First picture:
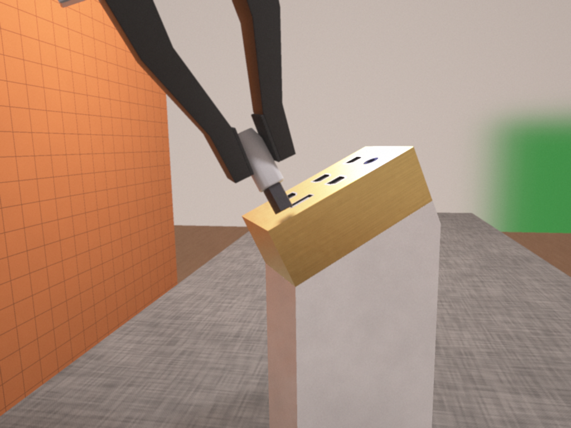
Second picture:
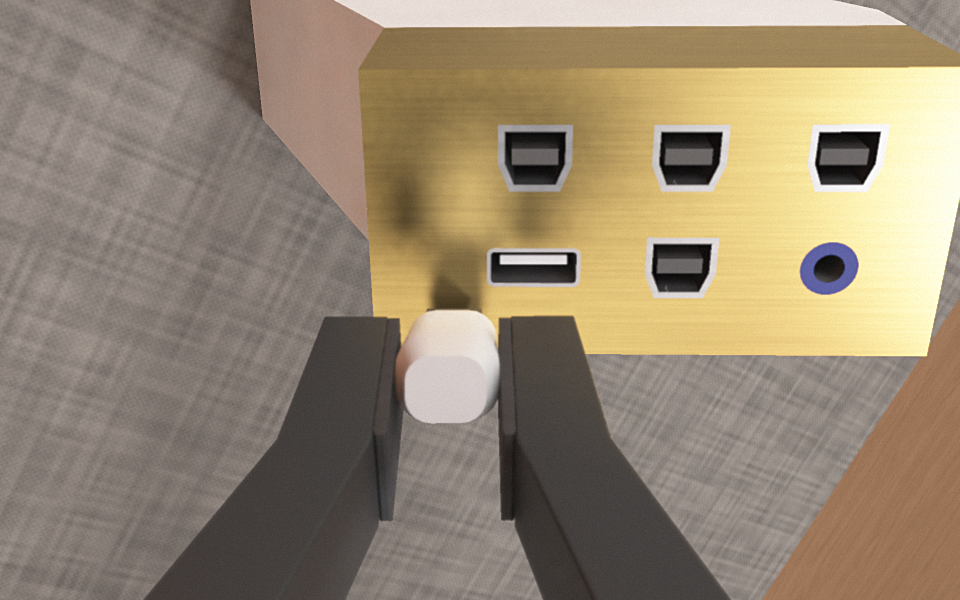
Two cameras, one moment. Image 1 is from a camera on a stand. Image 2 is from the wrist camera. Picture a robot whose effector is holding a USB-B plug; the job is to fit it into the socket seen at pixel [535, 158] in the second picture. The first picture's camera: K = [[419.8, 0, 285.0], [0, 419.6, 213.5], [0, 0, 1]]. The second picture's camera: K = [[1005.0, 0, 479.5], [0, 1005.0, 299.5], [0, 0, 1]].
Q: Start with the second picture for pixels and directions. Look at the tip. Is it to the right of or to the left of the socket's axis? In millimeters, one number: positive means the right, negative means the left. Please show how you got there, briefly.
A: Tip at [454, 332], socket at [535, 158]
Gap along the axis ≈ 3.0 mm
Pushed straight in, it lands at [455, 323]
Its miss has a component of 70.7 px to the left
Scale that way ≈ 6.95 px/mm
Offset = 70.7 / 6.95 = 10.2 mm
Answer: -10.2
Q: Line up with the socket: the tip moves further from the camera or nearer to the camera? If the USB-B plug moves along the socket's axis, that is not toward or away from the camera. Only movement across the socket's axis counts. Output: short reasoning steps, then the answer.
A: The second picture: tip at [454, 332], socket at [535, 158]
The first picture: tip at [284, 209], socket at [288, 197]
Let g be the gap along the axis, d the offset away from the second picture's camera, and s the offset to the right in the second picture
s ≈ -10.2 mm
In the second picture it looks 24.6 mm out along the axis: 0.3 g + 0.95 d + 0.11 s = 24.6
In the first picture it looks -4.5 mm out along the axis: 0.96 g - 0.26 d + 0.06 s = -4.5
Solving: g = 3.0 mm, d = 26.1 mm
Answer: Nearer
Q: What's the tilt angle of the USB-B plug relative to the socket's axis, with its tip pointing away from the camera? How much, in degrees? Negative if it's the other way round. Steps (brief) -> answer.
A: If it were straight, the USB-B plug would be seen about 28° from end-on
It's seen about 9° from end-on
Its rear end leans 28 - 9 = 19° nearer to the camera, so its tip points further from the camera
Answer: 19
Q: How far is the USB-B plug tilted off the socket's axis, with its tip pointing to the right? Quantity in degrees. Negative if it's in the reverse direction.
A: -1
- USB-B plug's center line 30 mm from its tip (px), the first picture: [253, 151]
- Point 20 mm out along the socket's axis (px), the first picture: [271, 162]
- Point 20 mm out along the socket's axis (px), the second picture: [538, 209]
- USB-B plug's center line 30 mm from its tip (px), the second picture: [448, 372]
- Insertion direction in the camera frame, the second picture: [0.03, -0.43, 0.90]
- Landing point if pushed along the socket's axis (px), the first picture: [287, 215]
